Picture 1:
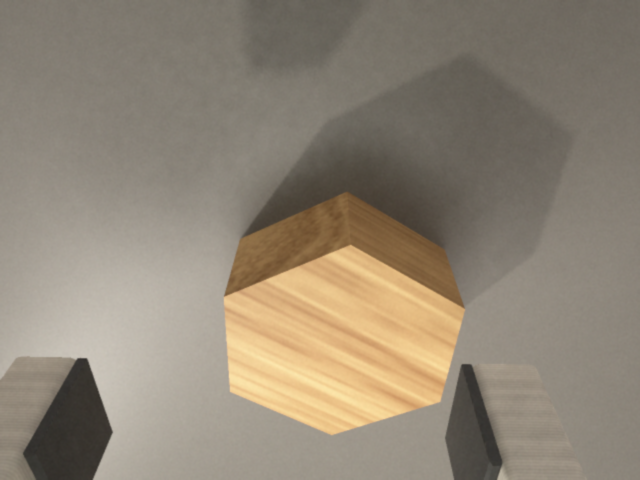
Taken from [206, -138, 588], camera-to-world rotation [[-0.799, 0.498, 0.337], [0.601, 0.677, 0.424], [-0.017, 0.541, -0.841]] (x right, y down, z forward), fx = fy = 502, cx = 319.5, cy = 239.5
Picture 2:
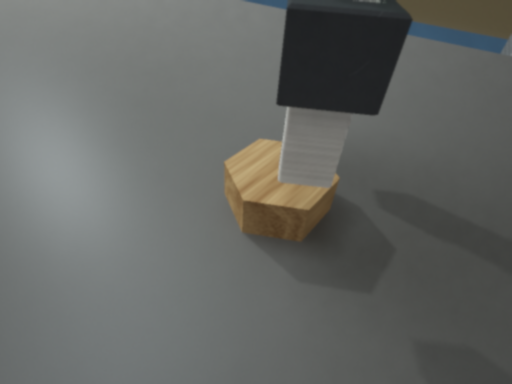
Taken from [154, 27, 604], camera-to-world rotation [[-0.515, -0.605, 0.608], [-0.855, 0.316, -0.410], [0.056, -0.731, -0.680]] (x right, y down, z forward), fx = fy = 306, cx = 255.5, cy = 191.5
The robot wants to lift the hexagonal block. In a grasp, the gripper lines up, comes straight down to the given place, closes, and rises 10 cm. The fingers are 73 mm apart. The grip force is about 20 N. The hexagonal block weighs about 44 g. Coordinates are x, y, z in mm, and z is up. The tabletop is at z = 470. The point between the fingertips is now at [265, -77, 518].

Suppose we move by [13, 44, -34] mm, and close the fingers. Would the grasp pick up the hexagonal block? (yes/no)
no

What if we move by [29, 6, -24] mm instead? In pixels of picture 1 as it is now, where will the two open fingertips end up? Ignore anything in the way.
[83, 378] and [349, 382]

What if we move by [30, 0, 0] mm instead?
[16, 447] and [334, 453]

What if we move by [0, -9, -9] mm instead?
[85, 342] and [424, 347]

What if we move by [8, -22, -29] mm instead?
[53, 264] and [352, 268]

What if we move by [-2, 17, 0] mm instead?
[170, 434] and [500, 440]
